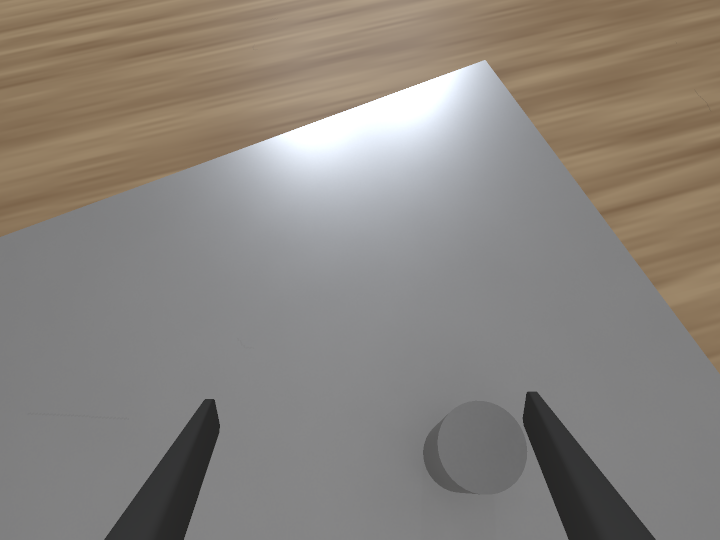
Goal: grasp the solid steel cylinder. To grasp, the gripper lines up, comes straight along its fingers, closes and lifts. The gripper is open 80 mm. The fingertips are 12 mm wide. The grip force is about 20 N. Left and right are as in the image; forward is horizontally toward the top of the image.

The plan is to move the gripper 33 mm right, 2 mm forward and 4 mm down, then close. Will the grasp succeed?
No

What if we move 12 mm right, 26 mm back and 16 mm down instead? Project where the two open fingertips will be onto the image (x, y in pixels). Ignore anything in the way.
[266, 519] and [565, 513]

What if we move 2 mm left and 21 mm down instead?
[229, 422] and [497, 416]

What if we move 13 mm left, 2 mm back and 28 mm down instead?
[202, 431] and [458, 425]
